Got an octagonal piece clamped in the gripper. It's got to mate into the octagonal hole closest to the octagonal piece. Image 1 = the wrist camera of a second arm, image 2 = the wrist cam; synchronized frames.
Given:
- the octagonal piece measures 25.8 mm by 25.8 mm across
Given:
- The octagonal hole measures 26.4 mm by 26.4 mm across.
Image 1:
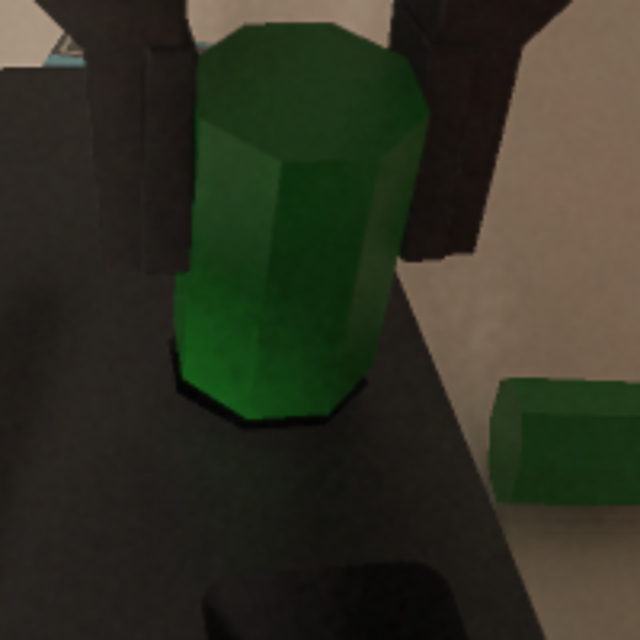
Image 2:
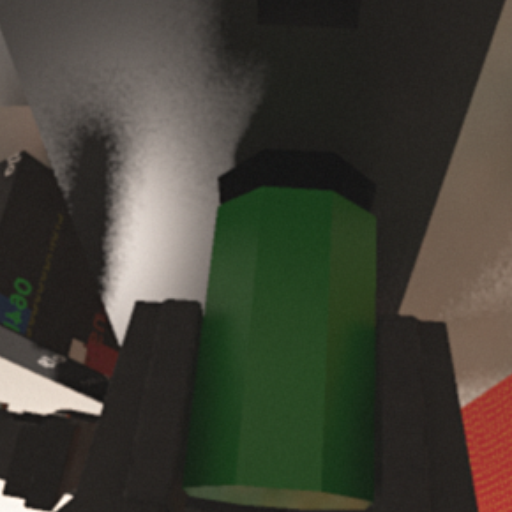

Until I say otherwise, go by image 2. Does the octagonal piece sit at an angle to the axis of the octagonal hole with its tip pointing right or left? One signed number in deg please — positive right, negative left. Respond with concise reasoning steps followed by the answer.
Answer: Tip at (295, 226)
30 mm back along its center line: (283, 406)
If it were straight, that would be at (288, 398)
The difference has a component of 5.2 px left
At about 6.83 px/mm, that's 5.2 / 6.83 = 0.8 mm
Its back end leans asin(0.8 / 30) = 2° that way, so its tip points right
Answer: +2
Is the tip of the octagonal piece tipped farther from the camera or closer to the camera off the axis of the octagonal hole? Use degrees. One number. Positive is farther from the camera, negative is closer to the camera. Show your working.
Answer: If it were straight, the octagonal piece would be seen about 55° from end-on
It's seen about 64° from end-on
Its back end leans 64 - 55 = 9° farther from the camera, so its tip points closer to the camera
Answer: -9
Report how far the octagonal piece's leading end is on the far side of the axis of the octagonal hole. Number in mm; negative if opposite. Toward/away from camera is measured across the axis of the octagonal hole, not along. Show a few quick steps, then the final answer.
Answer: Image 2: tip at (295, 226), octagonal hole at (295, 200)
Image 1: tip at (272, 342), octagonal hole at (267, 362)
Let g be the gap along the axis, d the offset away from image 2's camera, and s the offset to the right in image 2
s ≈ 0.1 mm
In image 2 it looks 4.3 mm out along the axis: 0.8 g + 0.6 d = 4.3
In image 1 it looks 2.8 mm out along the axis: 0.76 g - 0.63 d + 0.17 s = 2.8
Solving: g = 4.6 mm, d = 1.1 mm
Answer: +1.1
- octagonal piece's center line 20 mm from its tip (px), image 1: (287, 234)
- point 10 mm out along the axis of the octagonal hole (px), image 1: (274, 305)
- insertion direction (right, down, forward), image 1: [-0.10, 0.82, 0.56]
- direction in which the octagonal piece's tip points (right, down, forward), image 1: [-0.10, 0.73, 0.67]
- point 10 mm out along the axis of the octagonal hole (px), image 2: (293, 250)
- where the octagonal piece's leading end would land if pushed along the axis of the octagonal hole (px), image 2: (296, 204)
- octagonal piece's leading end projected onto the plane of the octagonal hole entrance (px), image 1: (269, 367)
